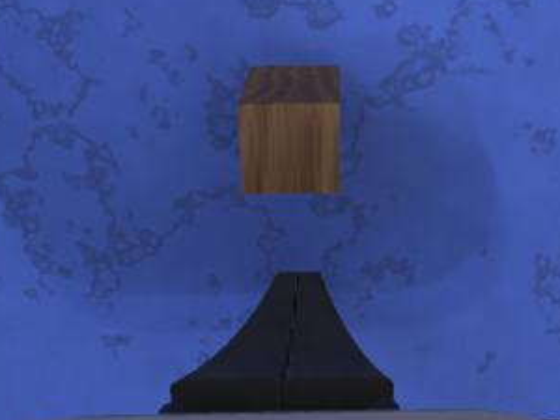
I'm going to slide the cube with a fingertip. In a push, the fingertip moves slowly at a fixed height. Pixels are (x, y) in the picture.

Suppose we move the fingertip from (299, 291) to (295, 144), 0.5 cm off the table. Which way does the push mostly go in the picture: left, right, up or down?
up

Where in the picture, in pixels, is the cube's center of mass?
(293, 126)

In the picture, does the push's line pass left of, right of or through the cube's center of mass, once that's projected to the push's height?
Through it

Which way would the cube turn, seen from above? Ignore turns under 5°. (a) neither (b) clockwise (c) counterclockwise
a
